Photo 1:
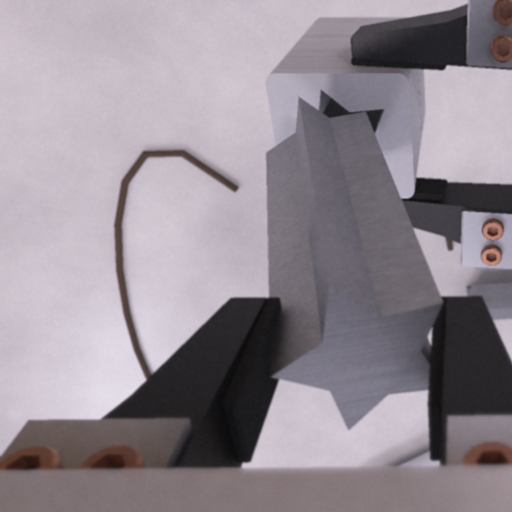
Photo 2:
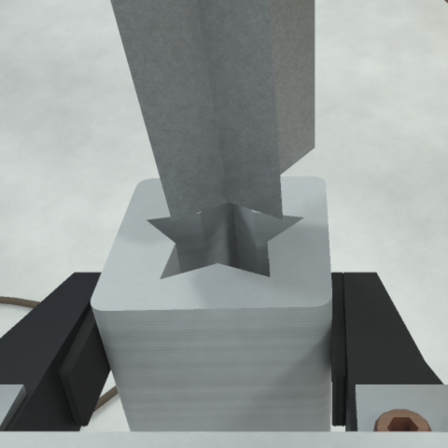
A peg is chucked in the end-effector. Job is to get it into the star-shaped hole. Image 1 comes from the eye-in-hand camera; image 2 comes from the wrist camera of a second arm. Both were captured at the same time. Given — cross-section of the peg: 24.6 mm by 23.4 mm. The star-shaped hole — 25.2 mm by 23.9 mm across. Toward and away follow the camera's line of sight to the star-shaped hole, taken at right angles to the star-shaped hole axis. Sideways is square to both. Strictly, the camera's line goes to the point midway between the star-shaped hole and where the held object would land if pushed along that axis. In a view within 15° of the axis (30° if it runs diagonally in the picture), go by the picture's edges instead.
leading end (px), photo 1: x=323, y=147
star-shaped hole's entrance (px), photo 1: x=343, y=139
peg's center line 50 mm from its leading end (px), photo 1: x=346, y=253
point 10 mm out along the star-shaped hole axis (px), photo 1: x=337, y=155
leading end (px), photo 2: x=232, y=166
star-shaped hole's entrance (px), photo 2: x=223, y=233
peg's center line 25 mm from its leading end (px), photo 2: x=209, y=11
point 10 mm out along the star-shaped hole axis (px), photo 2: x=216, y=177
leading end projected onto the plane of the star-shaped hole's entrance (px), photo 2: x=238, y=222
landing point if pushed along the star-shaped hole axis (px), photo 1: x=330, y=131
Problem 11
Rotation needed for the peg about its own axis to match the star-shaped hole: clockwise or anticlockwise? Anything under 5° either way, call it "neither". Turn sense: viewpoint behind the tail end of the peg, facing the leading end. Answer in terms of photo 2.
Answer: neither
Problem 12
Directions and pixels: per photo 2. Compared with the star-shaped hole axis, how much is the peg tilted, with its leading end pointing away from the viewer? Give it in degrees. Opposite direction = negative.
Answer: 14
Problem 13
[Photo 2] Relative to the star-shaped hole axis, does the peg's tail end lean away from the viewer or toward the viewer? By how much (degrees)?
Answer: toward, 14°
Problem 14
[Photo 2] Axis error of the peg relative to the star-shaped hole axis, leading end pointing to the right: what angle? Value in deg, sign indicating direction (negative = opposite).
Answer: 2
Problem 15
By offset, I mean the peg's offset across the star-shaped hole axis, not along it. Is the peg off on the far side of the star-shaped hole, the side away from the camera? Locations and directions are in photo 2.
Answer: Yes
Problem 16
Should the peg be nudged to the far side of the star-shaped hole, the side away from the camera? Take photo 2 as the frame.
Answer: No
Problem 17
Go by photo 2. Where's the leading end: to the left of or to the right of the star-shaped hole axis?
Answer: right
